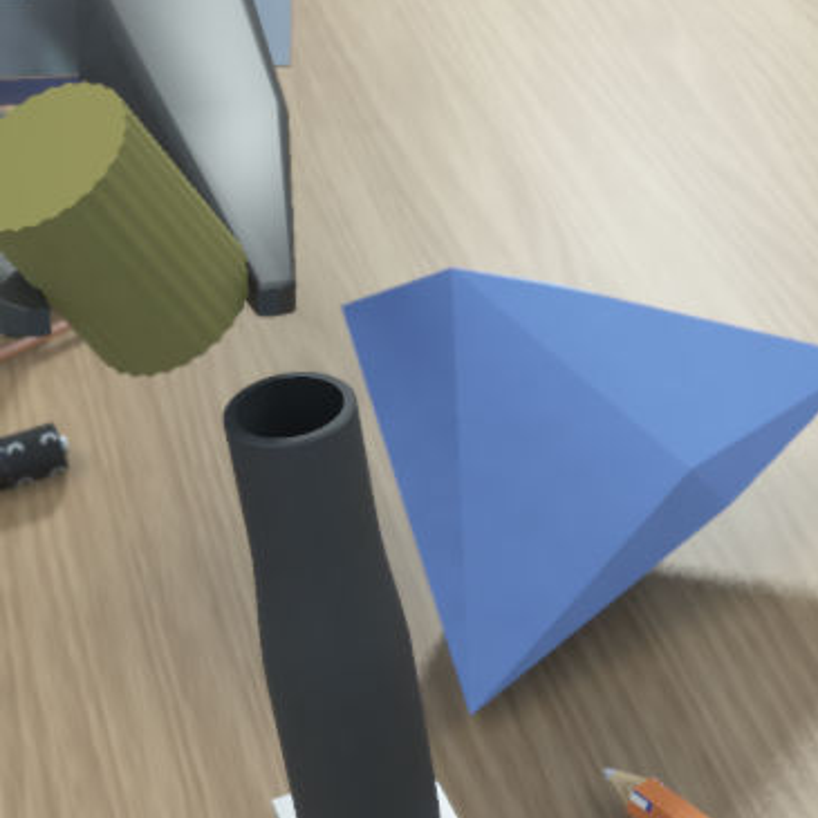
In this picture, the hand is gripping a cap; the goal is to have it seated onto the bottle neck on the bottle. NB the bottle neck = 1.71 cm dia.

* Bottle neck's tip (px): (289, 406)
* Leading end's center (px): (172, 304)
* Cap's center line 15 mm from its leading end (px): (107, 228)
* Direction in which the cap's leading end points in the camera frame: [0.35, 0.53, 0.77]
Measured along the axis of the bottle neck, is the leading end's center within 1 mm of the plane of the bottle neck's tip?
No
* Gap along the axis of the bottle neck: 15 mm
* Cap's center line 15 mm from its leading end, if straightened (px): (149, 198)
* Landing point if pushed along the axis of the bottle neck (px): (194, 402)
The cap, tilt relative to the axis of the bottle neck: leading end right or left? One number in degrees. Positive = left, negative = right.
-22
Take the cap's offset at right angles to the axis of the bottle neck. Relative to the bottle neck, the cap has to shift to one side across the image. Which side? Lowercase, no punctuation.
right
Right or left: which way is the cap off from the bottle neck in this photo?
It's off to the left.
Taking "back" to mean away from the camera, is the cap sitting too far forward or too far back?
too far back
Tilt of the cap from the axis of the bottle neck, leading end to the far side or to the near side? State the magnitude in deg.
13° to the far side
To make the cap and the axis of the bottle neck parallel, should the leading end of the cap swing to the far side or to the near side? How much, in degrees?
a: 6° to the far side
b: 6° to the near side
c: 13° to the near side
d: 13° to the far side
c
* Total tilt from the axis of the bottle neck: 25°
